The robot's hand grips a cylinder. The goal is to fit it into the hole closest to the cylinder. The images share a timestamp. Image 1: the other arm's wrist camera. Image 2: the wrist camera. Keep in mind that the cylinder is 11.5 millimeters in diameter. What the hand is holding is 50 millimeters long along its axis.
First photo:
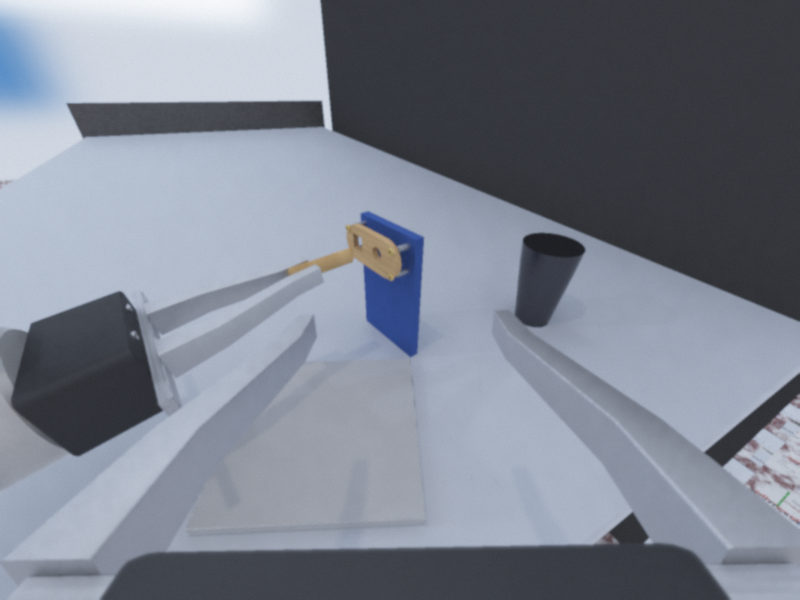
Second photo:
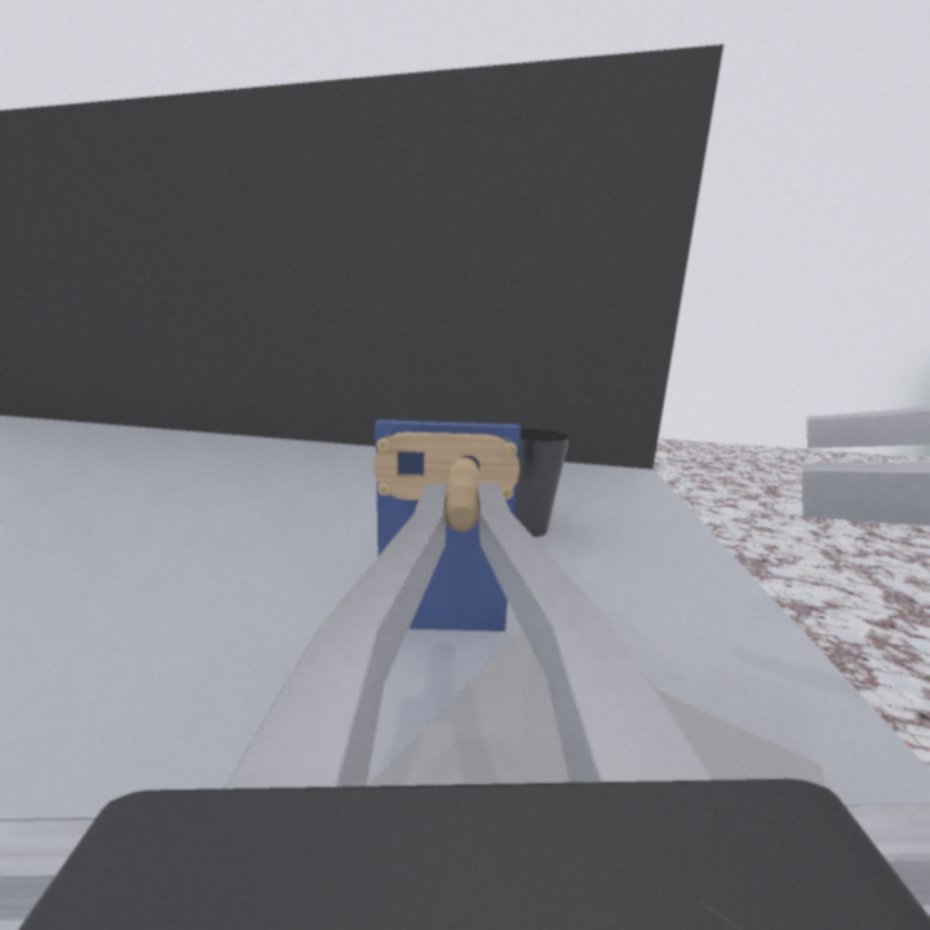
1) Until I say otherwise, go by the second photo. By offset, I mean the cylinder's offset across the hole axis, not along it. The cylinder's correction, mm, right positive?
2.3 mm
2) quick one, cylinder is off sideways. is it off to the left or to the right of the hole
to the left
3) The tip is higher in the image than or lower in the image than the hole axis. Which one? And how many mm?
Higher, 5.1 mm
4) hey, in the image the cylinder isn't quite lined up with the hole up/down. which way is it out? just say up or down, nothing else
up
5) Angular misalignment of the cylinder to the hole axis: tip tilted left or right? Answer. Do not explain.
Right
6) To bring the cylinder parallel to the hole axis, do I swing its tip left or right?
Left
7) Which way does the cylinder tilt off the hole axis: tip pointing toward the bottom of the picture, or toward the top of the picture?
Up
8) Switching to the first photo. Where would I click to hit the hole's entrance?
(376, 253)
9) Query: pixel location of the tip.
(351, 254)
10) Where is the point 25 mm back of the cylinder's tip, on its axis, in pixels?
(322, 265)
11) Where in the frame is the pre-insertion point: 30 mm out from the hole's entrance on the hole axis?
(345, 264)
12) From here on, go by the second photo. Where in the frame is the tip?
(464, 469)
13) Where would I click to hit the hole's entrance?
(468, 466)
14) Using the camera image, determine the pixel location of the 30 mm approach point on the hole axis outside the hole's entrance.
(470, 485)
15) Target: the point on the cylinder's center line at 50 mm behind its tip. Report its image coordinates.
(461, 517)
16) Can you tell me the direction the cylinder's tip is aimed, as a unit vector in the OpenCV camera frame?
[0.03, -0.31, 0.95]
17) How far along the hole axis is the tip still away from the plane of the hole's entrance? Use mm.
22.6 mm
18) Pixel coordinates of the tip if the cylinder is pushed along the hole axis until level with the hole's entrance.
(463, 456)
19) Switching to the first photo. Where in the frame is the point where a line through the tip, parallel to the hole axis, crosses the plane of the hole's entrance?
(374, 247)
